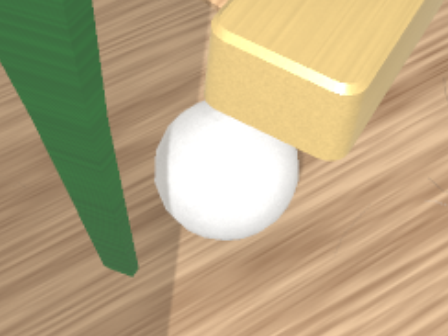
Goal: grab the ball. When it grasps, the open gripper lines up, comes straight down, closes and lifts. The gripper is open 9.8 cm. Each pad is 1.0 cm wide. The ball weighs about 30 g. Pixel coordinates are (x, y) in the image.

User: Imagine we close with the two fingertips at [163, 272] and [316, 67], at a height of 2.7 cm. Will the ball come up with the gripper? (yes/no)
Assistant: yes
